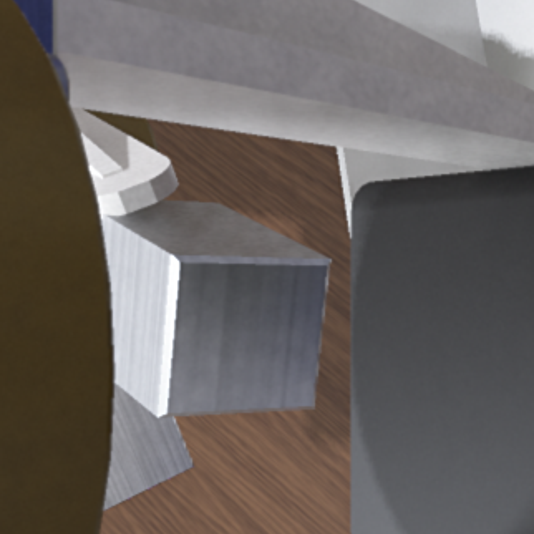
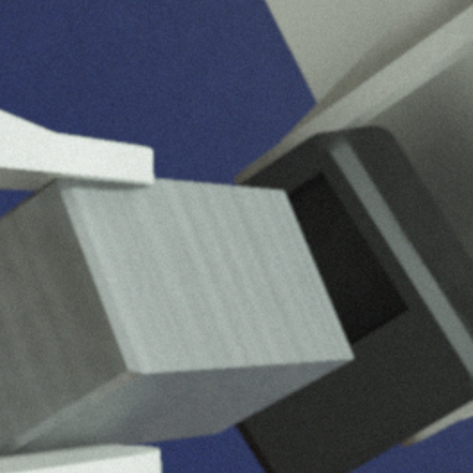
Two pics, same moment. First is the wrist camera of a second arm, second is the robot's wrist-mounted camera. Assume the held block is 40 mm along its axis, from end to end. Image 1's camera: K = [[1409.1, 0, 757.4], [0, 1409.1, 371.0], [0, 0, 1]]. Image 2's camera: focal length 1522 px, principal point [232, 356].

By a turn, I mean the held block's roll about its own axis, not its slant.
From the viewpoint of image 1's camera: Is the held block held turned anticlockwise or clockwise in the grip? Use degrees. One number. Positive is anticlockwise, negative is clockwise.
-25

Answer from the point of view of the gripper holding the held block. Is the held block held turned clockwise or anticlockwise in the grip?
Anticlockwise

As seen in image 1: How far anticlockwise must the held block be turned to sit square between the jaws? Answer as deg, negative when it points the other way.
25
